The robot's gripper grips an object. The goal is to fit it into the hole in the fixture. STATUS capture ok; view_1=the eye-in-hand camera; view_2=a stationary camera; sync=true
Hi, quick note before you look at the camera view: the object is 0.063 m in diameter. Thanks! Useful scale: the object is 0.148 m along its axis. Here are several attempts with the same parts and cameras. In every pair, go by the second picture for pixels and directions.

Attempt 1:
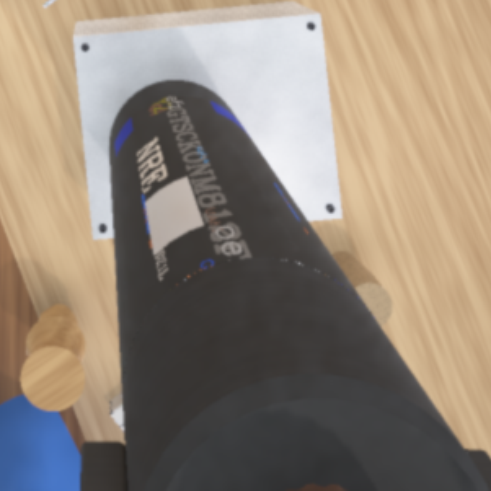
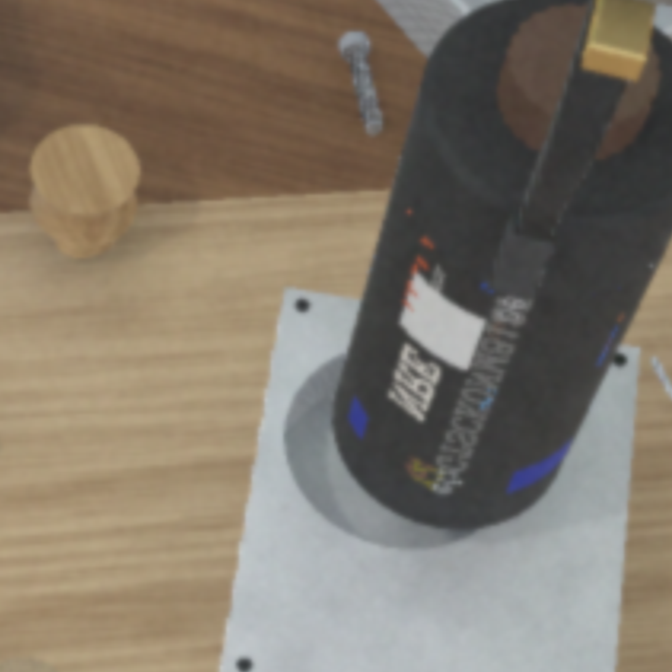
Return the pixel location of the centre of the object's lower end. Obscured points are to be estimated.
[447, 429]

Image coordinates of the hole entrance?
[402, 443]

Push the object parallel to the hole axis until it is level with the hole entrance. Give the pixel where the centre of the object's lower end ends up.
[440, 449]

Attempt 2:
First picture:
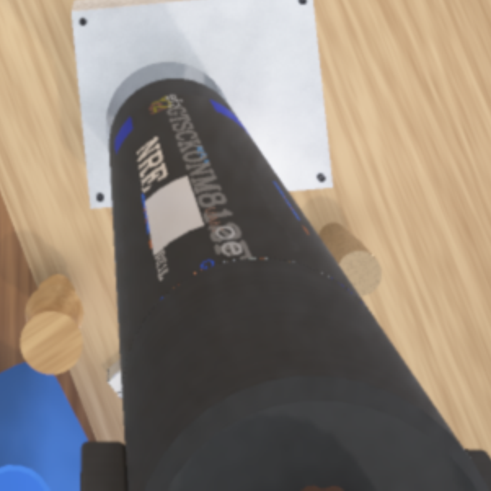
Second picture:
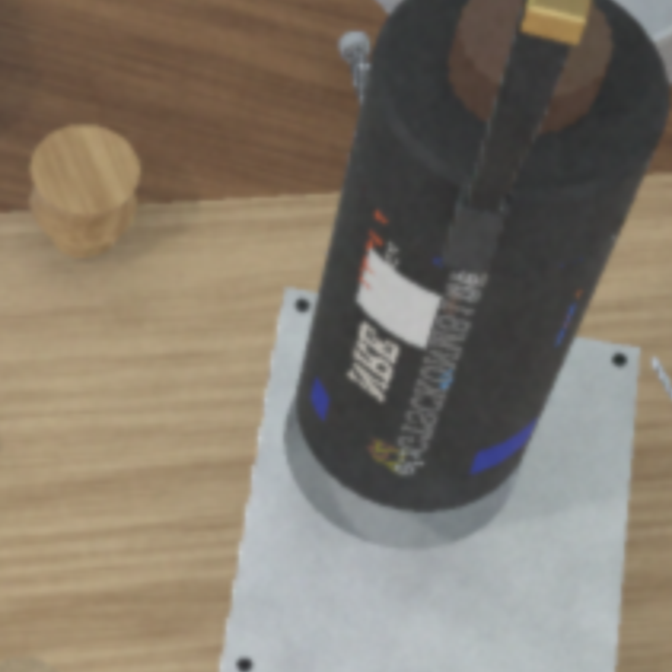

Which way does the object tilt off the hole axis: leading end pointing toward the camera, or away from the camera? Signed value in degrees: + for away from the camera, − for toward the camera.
0

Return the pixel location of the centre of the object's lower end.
[412, 411]

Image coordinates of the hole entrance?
[402, 443]

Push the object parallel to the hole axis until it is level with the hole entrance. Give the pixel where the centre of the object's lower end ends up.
[402, 443]

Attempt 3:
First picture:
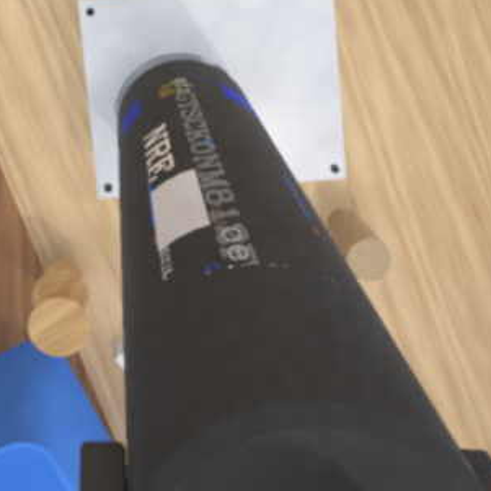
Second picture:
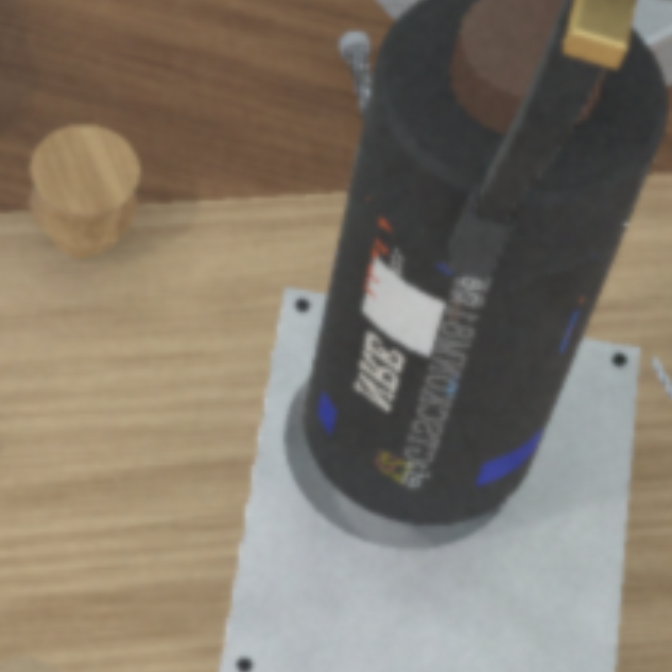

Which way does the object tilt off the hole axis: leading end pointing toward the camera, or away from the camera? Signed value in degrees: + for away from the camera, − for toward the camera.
-2

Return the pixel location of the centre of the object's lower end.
[419, 428]

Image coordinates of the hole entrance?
[402, 443]

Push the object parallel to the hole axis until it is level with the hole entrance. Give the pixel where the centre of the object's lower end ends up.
[412, 446]

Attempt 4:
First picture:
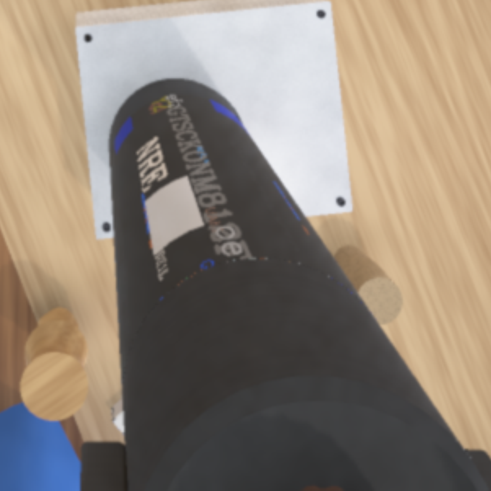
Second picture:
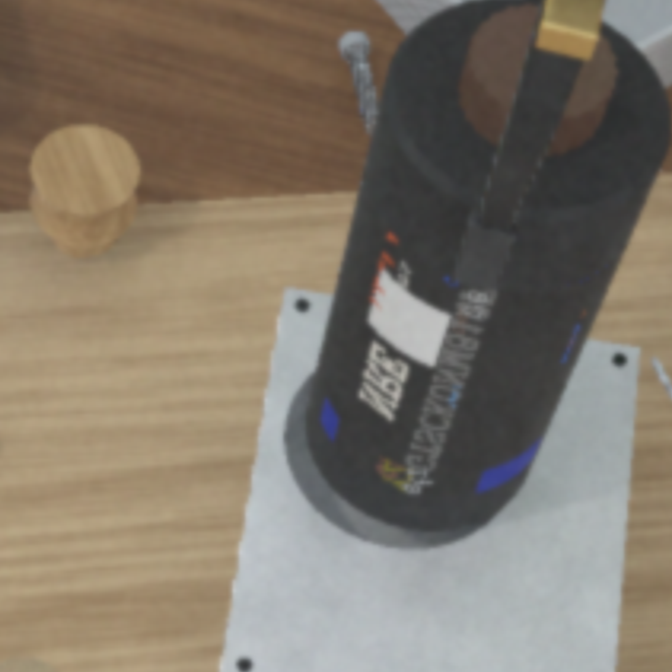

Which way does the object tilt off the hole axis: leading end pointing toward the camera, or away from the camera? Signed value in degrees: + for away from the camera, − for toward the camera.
-2

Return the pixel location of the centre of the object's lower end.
[418, 434]

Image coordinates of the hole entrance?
[402, 443]

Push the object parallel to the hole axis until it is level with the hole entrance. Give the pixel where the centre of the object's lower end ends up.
[417, 438]
